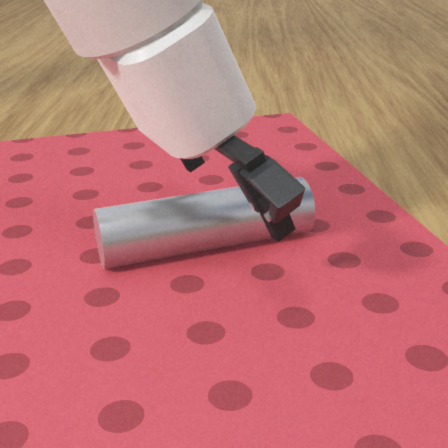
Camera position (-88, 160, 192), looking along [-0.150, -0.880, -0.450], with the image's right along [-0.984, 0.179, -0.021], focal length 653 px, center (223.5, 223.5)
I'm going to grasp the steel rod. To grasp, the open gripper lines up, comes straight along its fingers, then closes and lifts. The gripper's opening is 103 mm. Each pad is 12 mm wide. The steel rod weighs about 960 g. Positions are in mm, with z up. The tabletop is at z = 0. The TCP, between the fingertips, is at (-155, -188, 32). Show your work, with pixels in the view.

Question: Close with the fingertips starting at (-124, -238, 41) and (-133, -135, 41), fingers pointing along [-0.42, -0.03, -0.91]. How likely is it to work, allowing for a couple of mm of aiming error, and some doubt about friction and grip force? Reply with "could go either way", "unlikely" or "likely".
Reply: Open fingertips: (173, 157) and (212, 225)
Their height above the table: 41 mm
Way in: clear.
Between the pads: nothing. They close 4 mm short of it.
Answer: unlikely
